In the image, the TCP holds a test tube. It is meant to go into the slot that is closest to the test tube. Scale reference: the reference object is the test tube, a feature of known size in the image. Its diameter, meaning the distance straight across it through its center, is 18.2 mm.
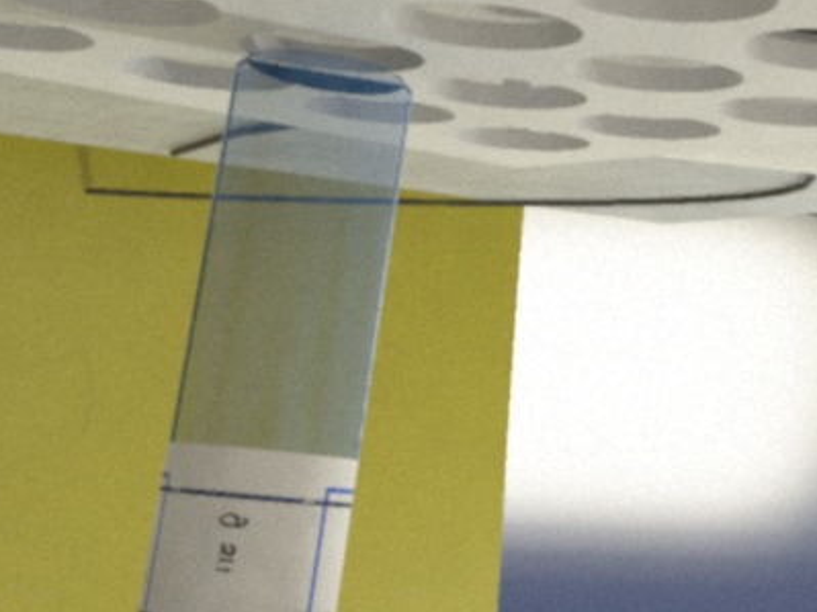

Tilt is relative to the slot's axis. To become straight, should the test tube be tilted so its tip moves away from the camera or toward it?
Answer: It should be tilted so its tip moves toward the camera.

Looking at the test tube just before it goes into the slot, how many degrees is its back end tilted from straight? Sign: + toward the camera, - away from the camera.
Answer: +3.8°

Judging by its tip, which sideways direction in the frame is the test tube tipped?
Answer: Right
